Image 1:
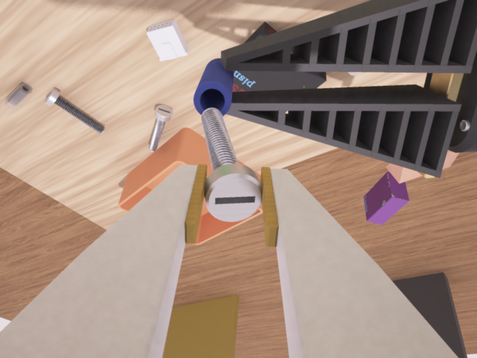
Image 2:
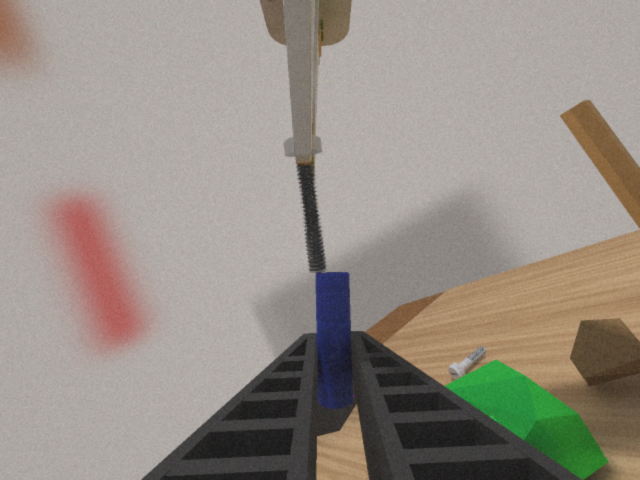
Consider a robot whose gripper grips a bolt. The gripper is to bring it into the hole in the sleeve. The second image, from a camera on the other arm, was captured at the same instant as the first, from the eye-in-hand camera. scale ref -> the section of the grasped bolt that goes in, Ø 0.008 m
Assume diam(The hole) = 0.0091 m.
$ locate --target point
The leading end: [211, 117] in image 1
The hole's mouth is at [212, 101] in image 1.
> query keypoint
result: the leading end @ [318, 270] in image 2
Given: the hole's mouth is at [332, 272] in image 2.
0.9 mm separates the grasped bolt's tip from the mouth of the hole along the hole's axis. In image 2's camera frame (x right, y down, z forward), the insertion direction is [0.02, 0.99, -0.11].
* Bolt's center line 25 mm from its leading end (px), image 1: [220, 148]
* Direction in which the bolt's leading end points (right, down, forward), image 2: [0.12, 0.99, 0.07]
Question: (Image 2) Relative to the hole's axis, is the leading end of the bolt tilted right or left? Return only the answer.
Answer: Right
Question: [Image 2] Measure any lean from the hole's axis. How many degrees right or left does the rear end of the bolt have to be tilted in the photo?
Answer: 5.5° right.
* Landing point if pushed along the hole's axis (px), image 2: [318, 273]
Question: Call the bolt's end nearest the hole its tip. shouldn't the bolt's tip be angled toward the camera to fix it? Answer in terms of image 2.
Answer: yes
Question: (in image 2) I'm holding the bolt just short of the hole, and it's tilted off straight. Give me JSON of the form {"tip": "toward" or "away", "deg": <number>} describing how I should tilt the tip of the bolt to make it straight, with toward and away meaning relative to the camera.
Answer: {"tip": "toward", "deg": 10.4}
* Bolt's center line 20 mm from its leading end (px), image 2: [312, 222]
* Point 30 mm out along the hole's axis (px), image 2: [330, 201]
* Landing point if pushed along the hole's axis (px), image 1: [211, 116]
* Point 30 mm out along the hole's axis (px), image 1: [205, 127]
